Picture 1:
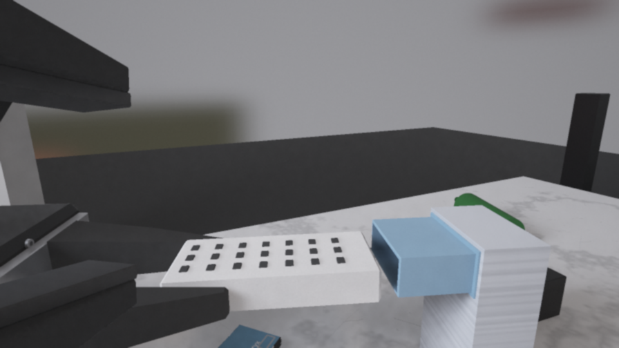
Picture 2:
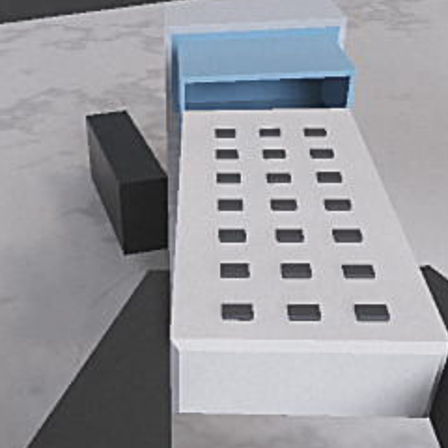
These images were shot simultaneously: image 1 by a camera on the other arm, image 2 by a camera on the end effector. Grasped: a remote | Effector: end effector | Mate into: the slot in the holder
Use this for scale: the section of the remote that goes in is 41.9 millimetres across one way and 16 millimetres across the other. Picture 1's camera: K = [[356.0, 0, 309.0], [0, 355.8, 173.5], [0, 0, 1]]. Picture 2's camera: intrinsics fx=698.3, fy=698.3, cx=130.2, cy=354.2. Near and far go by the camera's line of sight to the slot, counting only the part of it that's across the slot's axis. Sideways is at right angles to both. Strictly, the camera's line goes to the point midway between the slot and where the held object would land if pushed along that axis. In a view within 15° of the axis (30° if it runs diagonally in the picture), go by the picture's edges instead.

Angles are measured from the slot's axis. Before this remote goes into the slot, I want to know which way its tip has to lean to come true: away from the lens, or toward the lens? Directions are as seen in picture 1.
Away from the lens
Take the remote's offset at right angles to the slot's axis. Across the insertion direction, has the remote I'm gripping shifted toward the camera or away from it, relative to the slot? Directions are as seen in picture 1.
It has shifted away from the camera.
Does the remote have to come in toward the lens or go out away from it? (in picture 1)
in
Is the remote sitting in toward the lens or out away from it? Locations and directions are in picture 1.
out
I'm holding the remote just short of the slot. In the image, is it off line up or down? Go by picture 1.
down
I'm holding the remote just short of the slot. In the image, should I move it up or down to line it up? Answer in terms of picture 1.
up
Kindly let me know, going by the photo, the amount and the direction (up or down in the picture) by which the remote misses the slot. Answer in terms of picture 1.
Down, 3.9 mm
